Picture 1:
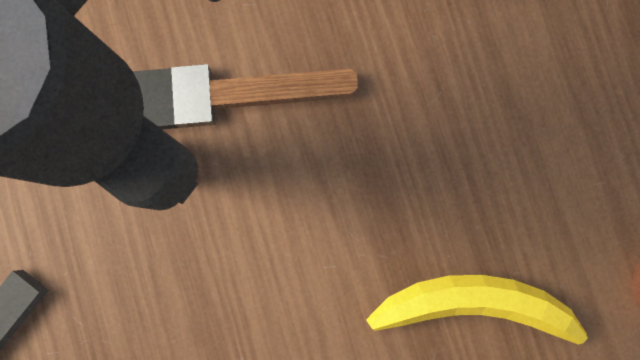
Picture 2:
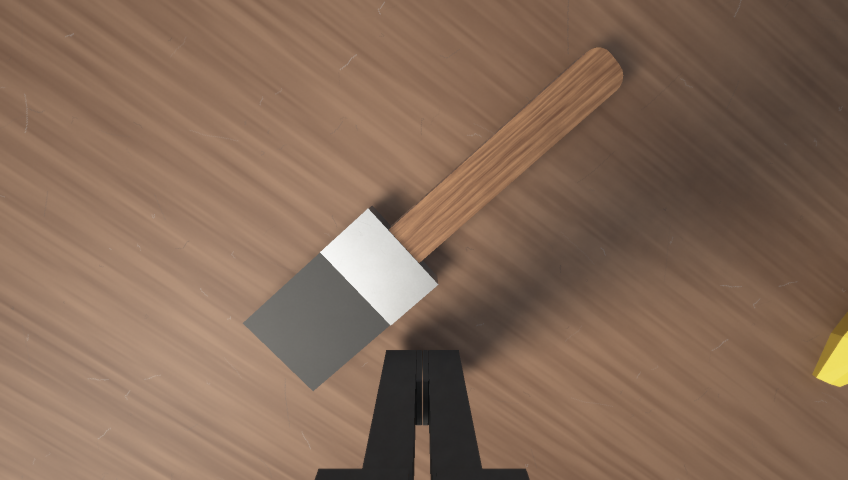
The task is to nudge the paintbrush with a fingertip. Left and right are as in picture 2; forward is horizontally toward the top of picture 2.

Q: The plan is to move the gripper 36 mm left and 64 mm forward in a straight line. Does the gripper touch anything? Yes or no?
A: Yes
